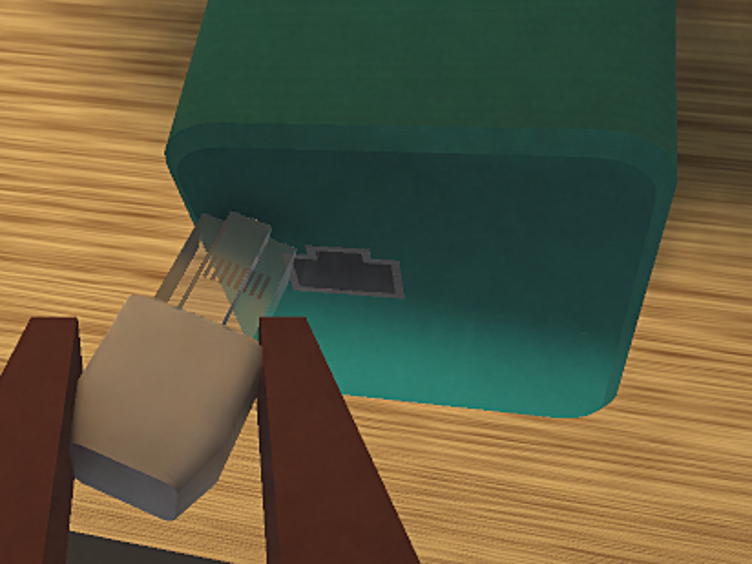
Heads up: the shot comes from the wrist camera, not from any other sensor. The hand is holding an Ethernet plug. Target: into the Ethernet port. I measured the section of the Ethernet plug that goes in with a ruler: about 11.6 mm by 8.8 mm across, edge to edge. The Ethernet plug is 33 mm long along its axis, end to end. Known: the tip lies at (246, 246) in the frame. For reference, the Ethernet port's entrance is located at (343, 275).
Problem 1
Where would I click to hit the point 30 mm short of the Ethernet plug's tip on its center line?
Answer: (134, 460)
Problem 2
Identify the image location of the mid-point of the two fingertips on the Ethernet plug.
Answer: (169, 349)
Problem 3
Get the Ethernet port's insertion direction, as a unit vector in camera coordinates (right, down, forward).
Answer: [0.22, -0.86, 0.45]
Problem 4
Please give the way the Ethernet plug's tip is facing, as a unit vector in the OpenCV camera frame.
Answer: [0.41, -0.73, 0.55]
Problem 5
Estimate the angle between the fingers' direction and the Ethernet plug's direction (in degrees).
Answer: 27°
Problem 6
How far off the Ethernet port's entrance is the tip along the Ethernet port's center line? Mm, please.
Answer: 3.0 mm
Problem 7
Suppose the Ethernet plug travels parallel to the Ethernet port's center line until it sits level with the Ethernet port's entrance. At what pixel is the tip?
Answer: (251, 225)
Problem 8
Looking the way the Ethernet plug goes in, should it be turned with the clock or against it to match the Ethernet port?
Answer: Against it
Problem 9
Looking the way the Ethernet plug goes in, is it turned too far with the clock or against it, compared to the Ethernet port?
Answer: With it
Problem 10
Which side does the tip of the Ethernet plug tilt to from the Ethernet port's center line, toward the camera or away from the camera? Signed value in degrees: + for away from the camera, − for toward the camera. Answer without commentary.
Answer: 9
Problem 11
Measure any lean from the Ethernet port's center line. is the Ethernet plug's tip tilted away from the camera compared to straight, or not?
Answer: yes
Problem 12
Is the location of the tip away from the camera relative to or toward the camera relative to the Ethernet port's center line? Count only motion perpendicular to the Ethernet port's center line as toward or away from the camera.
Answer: toward
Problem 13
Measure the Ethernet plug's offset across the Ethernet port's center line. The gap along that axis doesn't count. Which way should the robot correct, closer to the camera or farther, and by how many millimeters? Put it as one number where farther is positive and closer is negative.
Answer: +7.9 mm
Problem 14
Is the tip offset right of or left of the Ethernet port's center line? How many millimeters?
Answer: left, 12.1 mm
